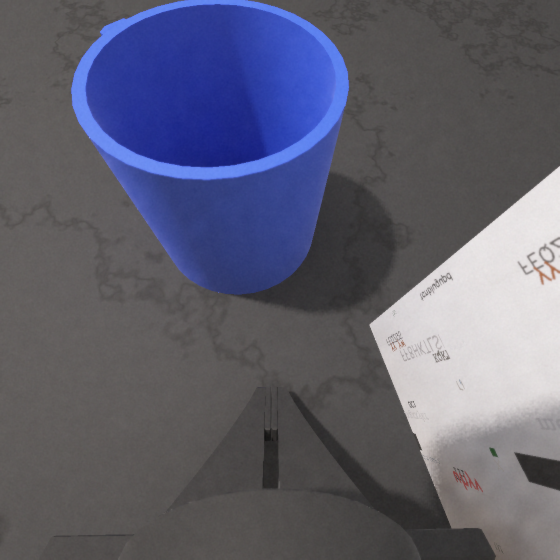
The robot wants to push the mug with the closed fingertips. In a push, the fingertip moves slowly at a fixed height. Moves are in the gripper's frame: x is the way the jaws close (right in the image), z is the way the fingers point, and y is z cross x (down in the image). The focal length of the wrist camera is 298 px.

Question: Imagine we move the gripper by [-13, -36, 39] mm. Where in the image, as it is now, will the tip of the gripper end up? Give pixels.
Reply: [243, 268]

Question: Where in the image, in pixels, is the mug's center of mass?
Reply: [223, 173]

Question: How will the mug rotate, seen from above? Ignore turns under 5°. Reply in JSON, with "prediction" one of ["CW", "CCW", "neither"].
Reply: {"prediction": "neither"}
